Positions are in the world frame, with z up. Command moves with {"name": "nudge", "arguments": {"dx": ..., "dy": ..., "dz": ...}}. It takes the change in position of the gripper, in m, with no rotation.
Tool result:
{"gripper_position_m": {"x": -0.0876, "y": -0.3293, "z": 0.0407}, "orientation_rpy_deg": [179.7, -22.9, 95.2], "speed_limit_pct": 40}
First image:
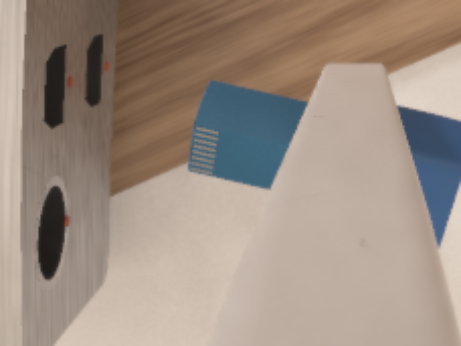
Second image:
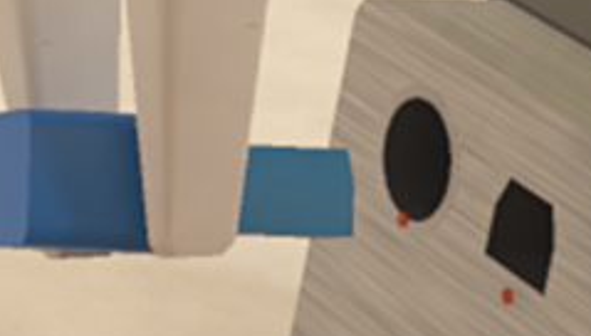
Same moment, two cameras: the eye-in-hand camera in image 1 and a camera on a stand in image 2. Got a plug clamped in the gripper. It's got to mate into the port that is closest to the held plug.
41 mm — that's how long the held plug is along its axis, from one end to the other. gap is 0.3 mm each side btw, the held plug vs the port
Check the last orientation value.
[179.7, -22.9, 95.2]

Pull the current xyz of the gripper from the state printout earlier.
{"x": -0.0876, "y": -0.3293, "z": 0.0407}

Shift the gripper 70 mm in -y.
{"name": "nudge", "arguments": {"dx": 0.0000, "dy": -0.0700, "dz": 0.0000}}
